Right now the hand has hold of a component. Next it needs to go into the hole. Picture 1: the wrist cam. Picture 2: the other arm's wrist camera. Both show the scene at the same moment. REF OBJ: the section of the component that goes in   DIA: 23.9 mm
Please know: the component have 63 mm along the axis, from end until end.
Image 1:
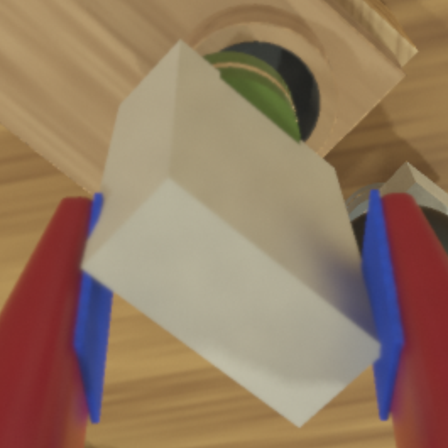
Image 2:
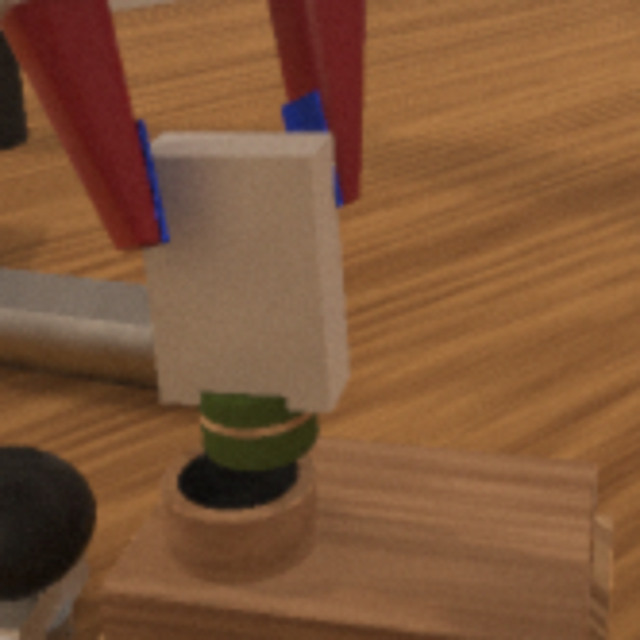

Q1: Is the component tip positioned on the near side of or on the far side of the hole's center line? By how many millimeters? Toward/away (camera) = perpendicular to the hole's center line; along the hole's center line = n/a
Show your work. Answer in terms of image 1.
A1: Image 1: leading end at (227, 111), hole at (254, 104)
Image 2: leading end at (261, 440), hole at (238, 475)
Let g be the gap along the axis, d the offset away from image 1's camera, and s the offset to the right in image 1
s ≈ -5.1 mm
In image 1 it looks 0.8 mm out along the axis: 0.34 g + 0.94 d + 0.04 s = 0.8
In image 2 it looks 6.4 mm out along the axis: 0.85 g + 0.48 d - 0.21 s = 6.4
Solving: g = 7.1 mm, d = -1.5 mm
Answer: Near side, 1.5 mm
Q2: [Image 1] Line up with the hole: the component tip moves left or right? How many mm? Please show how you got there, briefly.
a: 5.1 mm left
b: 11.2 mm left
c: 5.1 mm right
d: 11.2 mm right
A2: Leading end at (227, 111), hole at (254, 104)
Gap along the axis ≈ 7.0 mm
Pushed straight in, it lands at (226, 98)
Its miss has a component of 27.0 px left
Scale that way ≈ 5.31 px/mm
Offset = 27.0 / 5.31 = 5.1 mm
Answer: c
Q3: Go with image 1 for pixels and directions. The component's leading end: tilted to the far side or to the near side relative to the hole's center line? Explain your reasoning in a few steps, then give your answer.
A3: If it were straight, the component would be seen about 20° from end-on
It's seen about 22° from end-on
Its tail end leans 22 - 20 = 2° to the far side, so its leading end points to the near side
Answer: Near side
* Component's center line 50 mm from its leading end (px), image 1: (234, 253)
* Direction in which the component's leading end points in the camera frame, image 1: [-0.02, -0.36, 0.93]
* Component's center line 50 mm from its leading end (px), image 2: (239, 209)
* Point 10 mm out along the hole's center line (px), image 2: (235, 432)
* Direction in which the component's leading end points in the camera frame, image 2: [0.07, 0.96, 0.27]
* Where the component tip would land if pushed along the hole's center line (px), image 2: (263, 470)
